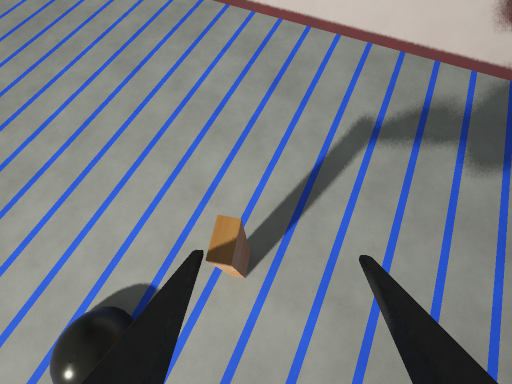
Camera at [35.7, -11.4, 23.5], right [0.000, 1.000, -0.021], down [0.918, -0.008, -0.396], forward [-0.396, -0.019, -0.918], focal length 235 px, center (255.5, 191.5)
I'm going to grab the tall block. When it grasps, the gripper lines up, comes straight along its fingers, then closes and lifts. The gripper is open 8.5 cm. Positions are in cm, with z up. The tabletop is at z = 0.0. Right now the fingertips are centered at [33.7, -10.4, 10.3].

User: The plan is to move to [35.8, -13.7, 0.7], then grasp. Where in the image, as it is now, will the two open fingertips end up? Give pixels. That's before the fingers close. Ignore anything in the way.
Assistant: [188, 293] and [283, 297]

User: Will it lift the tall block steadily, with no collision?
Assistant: No

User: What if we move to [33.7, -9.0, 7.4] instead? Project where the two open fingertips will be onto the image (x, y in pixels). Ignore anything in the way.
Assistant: [233, 259] and [363, 263]

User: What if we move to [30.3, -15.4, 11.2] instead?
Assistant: [119, 190] and [265, 193]
